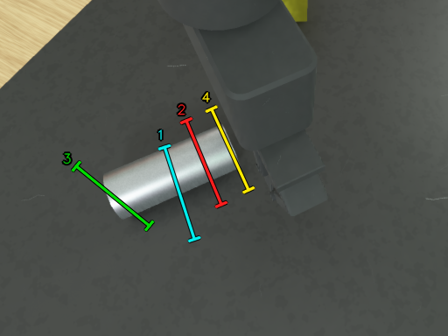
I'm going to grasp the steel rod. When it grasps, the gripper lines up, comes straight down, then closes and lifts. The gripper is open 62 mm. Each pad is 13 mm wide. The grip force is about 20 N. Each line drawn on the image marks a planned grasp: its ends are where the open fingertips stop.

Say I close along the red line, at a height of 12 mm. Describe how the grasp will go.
It's held firmly, and lifts cleanly.
